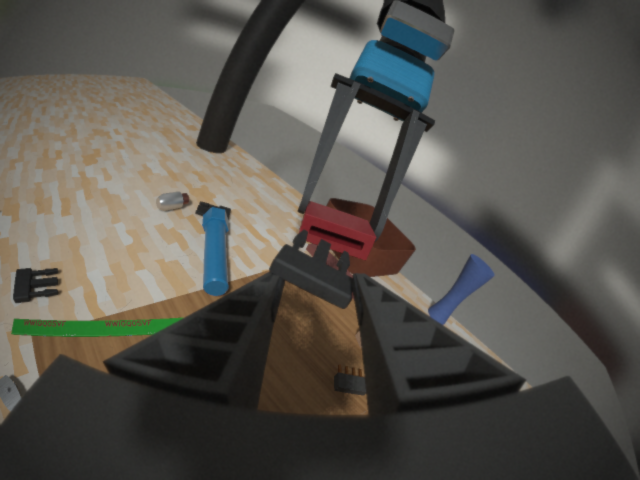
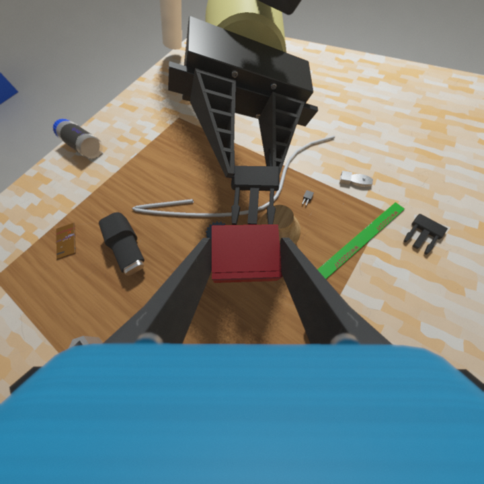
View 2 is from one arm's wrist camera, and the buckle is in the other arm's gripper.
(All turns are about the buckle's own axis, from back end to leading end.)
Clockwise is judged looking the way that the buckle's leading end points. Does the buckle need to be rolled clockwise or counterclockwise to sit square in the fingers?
Counterclockwise
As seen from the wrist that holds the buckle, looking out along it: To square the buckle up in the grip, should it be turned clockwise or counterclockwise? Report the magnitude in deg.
Counterclockwise, 24 deg
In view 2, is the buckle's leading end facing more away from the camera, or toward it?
Toward
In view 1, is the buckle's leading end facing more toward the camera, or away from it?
Away
